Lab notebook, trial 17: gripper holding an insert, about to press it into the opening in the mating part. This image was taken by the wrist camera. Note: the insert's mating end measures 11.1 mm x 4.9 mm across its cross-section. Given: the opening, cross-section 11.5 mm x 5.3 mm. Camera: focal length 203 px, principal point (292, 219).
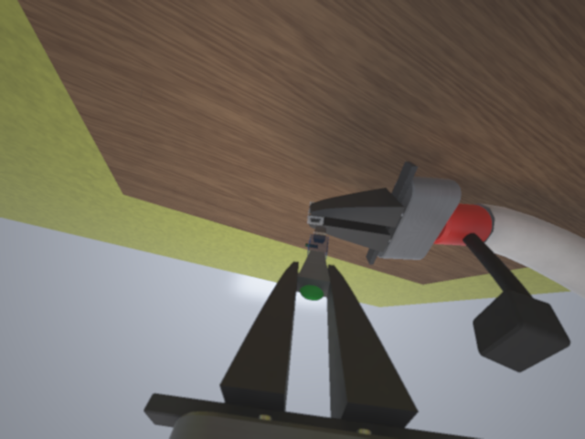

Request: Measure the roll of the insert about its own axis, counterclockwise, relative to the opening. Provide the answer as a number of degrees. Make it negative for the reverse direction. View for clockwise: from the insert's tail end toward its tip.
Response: 1

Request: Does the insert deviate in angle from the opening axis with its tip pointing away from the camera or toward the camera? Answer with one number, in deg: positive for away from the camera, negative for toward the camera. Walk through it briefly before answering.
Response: If it were straight, the insert would be seen about 36° from end-on
It's seen about 35° from end-on
Its tail end leans 36 - 35 = 1° toward the camera, so its tip points away from the camera
=> 1

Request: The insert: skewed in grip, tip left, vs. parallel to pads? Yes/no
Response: no

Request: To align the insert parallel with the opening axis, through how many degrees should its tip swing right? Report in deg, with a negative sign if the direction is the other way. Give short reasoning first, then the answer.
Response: Tip at (320, 226)
50 mm back along its center line: (315, 262)
If it were straight, that would be at (319, 263)
The difference has a component of 3.4 px left
At about 1.27 px/mm, that's 3.4 / 1.27 = 2.7 mm
Its tail end leans asin(2.7 / 50) = 3° that way, so its tip points right
=> -3

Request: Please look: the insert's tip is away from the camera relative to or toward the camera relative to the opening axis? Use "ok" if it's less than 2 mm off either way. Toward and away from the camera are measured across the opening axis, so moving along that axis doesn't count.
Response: ok
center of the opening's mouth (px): (315, 220)
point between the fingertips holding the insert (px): (312, 270)
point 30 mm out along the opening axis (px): (313, 238)
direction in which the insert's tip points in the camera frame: [0.19, -0.54, 0.82]
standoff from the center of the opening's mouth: 11.4 mm
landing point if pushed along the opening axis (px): (321, 220)
